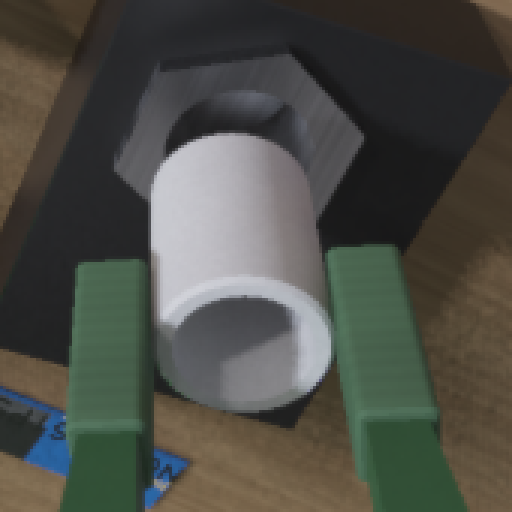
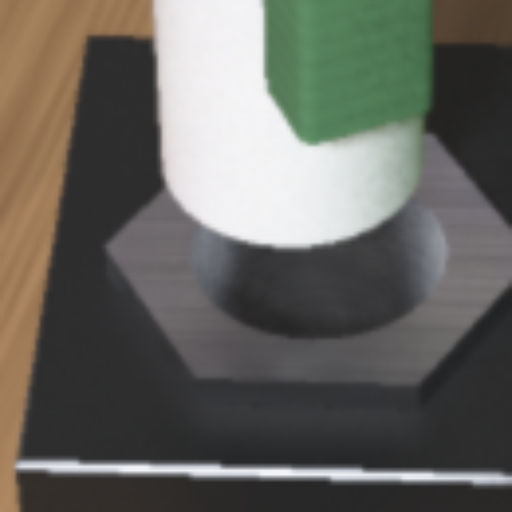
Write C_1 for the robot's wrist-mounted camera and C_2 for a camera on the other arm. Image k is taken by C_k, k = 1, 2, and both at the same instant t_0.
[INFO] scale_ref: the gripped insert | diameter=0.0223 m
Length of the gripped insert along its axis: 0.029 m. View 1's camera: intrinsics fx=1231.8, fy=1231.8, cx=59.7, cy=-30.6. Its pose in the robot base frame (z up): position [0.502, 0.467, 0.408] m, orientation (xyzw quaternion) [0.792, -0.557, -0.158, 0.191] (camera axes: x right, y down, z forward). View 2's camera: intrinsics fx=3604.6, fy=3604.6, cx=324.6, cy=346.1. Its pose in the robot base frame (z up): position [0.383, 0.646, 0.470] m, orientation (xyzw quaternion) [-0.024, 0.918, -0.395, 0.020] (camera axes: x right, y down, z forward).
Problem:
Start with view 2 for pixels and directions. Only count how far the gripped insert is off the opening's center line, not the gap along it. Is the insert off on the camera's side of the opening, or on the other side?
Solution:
the camera's side
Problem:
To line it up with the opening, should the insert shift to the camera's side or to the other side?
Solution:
the other side
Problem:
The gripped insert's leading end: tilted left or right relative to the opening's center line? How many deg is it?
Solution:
0 degrees
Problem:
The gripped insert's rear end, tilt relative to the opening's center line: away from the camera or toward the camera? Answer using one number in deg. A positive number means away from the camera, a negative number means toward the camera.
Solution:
-2
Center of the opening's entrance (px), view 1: (238, 153)
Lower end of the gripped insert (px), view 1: (230, 197)
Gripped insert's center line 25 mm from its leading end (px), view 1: (241, 327)
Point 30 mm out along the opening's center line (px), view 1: (259, 294)
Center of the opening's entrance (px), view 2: (318, 251)
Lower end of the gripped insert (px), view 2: (292, 156)
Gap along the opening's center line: 13.9 mm
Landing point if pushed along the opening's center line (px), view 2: (296, 277)
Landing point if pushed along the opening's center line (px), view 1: (222, 138)
